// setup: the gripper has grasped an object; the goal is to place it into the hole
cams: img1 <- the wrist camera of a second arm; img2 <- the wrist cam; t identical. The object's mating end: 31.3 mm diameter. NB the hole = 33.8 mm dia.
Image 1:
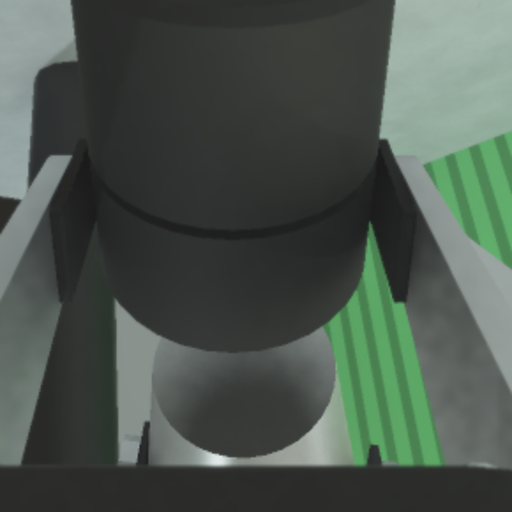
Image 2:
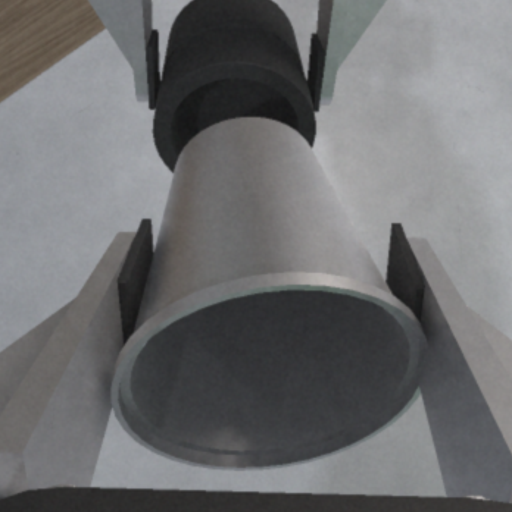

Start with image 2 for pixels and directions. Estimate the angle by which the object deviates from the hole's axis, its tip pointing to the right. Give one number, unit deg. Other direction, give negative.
-3

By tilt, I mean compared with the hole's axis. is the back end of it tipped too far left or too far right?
right

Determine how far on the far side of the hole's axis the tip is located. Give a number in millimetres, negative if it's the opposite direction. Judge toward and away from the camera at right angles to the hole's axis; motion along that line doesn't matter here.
-5.3

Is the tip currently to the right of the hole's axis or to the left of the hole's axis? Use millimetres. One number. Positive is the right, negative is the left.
+2.2

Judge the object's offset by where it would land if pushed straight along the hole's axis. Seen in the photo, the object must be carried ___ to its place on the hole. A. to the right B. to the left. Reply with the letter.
B

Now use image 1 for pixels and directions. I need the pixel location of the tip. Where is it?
[243, 362]

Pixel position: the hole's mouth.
[233, 236]

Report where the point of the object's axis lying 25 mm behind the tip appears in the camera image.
[249, 449]

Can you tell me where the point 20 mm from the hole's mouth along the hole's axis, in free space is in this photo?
[233, 321]

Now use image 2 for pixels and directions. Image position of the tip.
[246, 175]

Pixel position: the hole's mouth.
[235, 134]

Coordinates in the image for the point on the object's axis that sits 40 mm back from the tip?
[267, 333]

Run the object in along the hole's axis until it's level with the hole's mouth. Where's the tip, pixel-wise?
[242, 117]

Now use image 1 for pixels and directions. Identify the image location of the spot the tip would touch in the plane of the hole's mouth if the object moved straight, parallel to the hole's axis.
[244, 262]

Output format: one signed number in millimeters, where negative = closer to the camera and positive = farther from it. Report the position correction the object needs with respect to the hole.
5.4
